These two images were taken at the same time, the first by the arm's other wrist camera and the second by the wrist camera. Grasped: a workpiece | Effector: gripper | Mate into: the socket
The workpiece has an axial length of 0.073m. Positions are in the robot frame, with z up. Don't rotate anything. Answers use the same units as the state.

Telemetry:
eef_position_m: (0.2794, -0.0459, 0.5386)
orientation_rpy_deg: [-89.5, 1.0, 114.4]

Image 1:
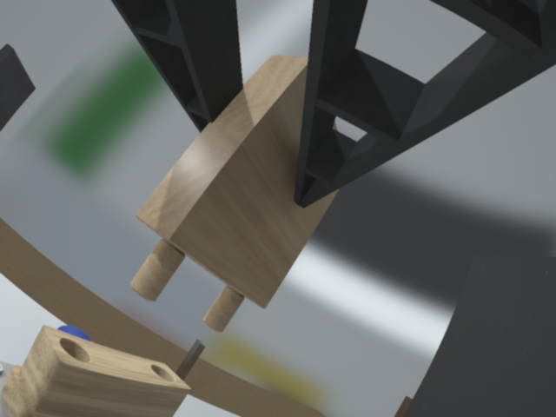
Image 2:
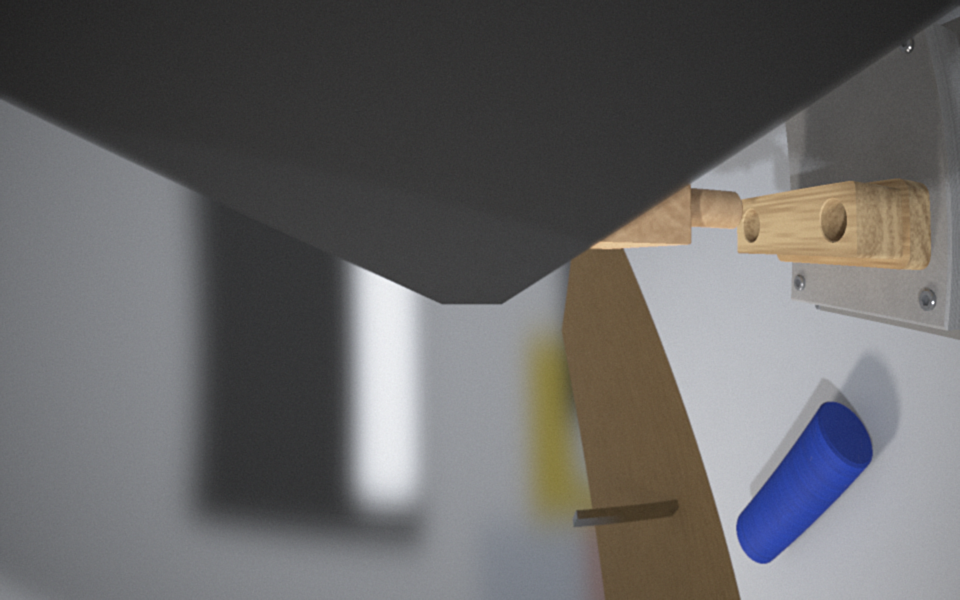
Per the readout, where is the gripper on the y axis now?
-0.0459 m

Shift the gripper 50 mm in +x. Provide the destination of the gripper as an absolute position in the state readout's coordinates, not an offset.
(0.3294, -0.0459, 0.5386)
